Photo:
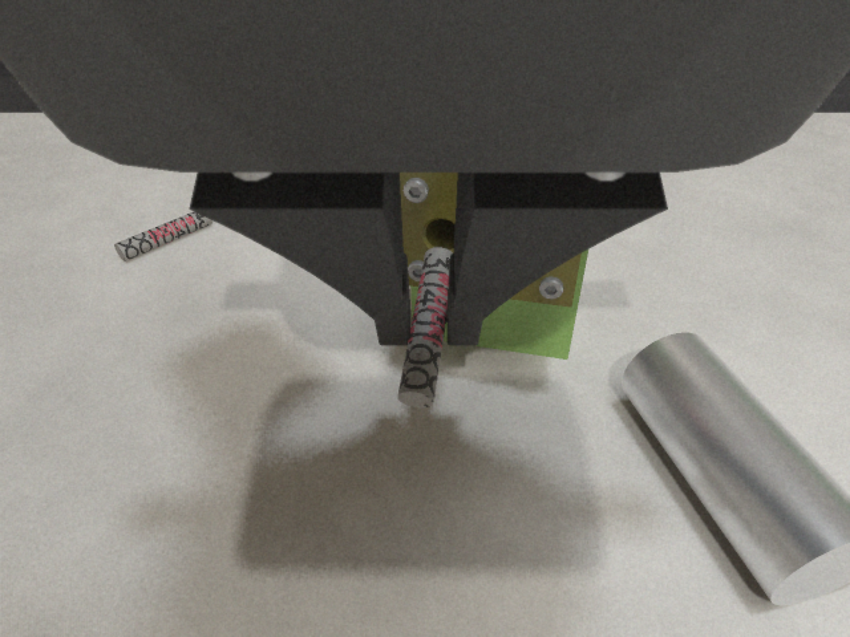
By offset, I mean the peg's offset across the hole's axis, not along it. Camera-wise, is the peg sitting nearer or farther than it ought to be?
farther
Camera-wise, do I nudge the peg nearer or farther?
nearer
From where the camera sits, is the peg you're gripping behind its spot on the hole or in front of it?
Behind
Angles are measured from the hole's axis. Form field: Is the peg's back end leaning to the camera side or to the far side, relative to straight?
The back end leans 15.1° to the far side.
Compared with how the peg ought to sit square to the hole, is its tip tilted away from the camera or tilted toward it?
Toward it
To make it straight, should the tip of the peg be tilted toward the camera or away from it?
The tip should be tilted 15.1° away from the camera.
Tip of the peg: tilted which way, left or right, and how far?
10.2° to the left
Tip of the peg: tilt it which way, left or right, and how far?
10.2° to the right
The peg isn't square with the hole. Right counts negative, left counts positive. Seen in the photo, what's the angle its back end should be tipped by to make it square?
10.2°
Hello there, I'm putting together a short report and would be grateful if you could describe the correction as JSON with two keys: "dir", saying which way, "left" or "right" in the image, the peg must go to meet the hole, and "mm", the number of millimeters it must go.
{"dir": "left", "mm": 1.5}
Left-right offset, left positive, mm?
-1.5 mm
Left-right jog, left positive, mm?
1.5 mm
